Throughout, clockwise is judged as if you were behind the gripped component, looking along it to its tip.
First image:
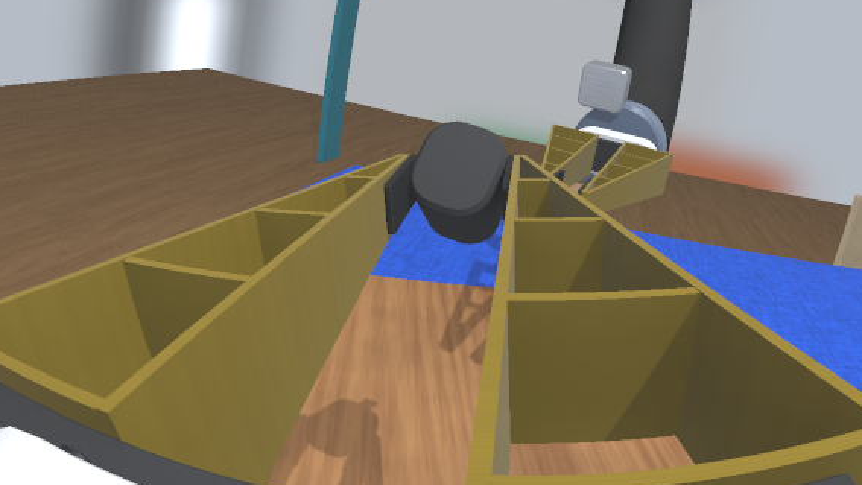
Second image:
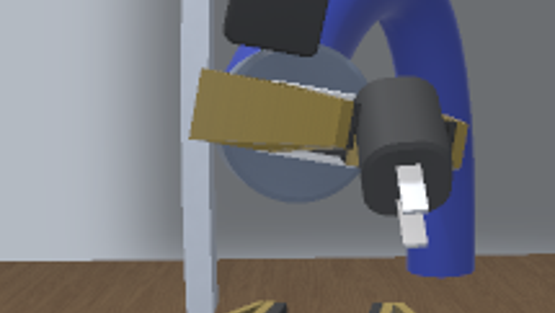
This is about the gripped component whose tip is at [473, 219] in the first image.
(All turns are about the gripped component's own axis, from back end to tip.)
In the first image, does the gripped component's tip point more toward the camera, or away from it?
Away

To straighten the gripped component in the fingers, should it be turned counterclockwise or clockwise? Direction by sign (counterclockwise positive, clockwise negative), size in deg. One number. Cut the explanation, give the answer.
19.0

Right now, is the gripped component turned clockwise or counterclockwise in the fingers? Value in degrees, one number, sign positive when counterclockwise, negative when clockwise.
-19.0
